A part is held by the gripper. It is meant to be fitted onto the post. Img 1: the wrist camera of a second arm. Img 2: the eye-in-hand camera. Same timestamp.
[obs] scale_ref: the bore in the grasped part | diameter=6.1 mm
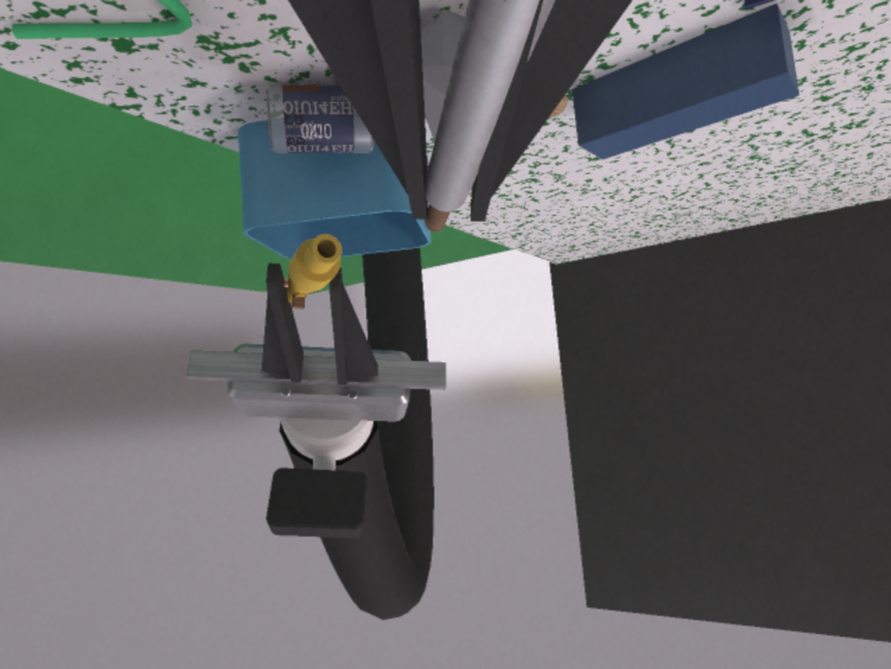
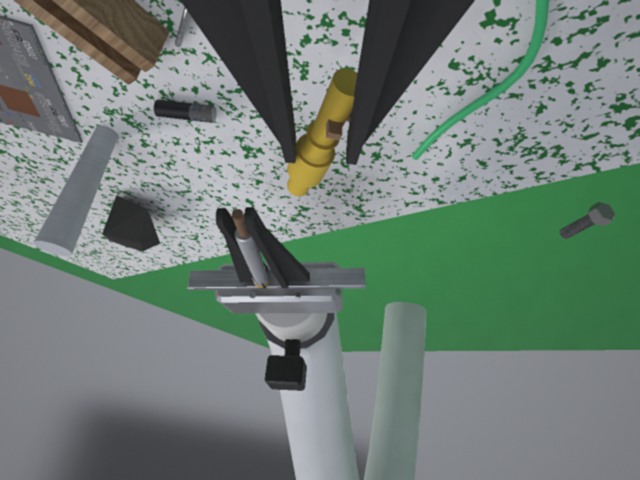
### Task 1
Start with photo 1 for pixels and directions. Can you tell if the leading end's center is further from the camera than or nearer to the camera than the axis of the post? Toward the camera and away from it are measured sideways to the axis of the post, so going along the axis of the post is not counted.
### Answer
Nearer

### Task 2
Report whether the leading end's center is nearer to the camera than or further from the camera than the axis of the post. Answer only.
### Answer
Nearer

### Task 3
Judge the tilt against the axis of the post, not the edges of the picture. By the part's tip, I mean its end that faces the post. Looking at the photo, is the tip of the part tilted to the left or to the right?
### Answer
To the right.

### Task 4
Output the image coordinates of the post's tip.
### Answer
(435, 221)

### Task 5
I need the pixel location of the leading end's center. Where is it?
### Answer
(326, 248)

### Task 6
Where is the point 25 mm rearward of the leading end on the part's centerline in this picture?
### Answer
(312, 267)

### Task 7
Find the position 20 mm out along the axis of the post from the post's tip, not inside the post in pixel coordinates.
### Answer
(428, 242)

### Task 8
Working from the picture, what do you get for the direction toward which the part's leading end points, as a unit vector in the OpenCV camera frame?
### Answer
[0.38, -0.14, -0.91]

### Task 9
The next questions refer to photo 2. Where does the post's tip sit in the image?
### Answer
(237, 213)

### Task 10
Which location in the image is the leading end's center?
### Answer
(297, 186)

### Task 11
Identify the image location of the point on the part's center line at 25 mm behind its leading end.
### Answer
(312, 156)

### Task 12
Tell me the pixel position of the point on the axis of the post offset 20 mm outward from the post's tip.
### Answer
(230, 193)

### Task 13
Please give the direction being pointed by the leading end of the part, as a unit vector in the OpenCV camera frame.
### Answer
[-0.27, 0.36, 0.89]

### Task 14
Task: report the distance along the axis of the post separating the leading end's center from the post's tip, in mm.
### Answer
29.9

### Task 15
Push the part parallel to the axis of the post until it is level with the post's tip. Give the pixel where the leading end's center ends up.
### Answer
(299, 217)

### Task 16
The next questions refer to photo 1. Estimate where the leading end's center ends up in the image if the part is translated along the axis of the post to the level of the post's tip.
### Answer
(319, 217)
